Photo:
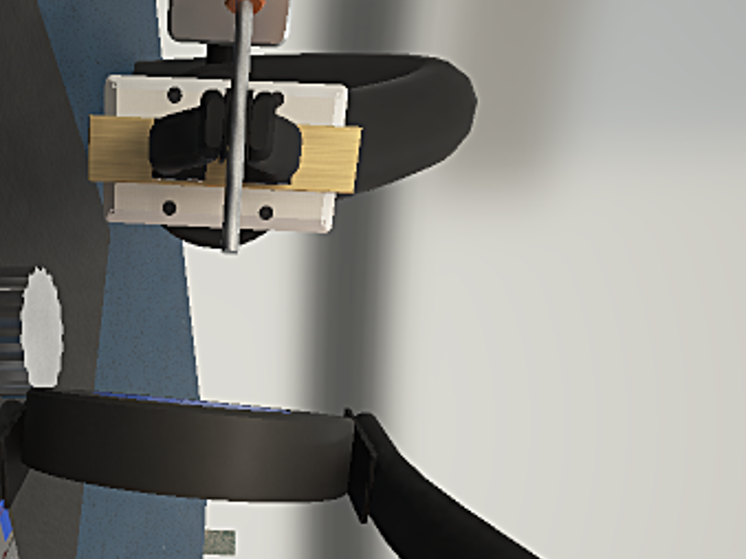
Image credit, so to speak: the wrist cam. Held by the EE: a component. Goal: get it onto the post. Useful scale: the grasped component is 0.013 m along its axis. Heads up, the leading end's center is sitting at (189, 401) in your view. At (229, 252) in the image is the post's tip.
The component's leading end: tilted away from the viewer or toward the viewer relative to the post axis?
toward
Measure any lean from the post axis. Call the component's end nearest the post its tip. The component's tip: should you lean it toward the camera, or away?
away
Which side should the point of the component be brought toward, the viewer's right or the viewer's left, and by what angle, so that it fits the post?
The viewer's left, 2°
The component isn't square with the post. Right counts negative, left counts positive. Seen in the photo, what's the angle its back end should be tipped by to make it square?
-2°
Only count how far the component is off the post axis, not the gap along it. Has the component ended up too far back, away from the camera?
No
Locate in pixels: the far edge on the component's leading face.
(193, 399)
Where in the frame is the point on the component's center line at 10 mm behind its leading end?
(184, 456)
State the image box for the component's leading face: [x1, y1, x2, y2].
[28, 386, 354, 419]
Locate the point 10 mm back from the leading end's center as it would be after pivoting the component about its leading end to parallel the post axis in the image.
(186, 457)
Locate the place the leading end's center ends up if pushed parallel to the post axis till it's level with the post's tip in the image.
(199, 238)
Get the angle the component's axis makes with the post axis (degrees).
3°
